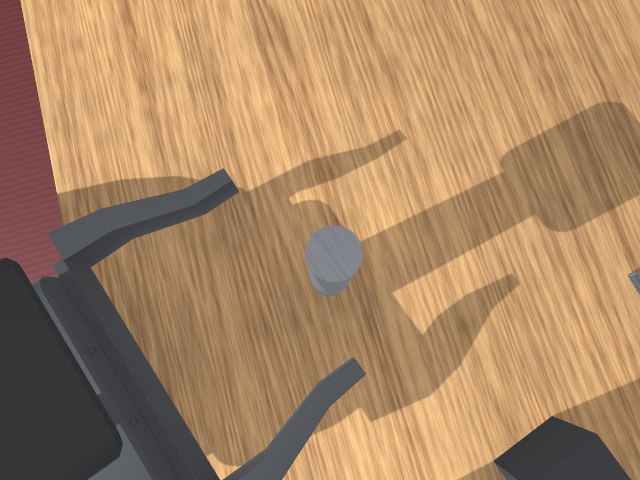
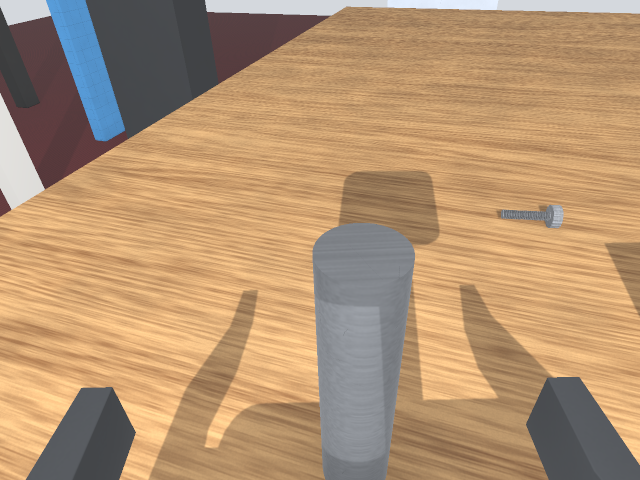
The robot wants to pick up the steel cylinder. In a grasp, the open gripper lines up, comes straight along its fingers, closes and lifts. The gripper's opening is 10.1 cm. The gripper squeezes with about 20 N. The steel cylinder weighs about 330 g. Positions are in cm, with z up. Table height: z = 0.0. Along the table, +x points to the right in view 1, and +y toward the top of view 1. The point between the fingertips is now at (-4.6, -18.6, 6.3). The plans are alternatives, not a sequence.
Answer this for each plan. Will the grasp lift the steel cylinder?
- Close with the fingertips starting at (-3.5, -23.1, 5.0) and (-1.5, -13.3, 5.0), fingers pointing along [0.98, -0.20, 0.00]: Yes.
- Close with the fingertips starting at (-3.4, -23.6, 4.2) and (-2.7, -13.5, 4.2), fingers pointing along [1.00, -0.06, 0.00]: Yes.
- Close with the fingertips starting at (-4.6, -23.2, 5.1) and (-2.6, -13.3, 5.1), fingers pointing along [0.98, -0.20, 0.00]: No.
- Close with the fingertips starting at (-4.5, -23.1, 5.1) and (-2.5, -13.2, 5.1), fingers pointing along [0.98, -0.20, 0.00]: No.
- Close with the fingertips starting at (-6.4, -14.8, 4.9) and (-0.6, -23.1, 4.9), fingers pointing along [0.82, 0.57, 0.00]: No.
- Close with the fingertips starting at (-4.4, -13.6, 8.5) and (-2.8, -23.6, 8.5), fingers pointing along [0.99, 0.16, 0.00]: No.
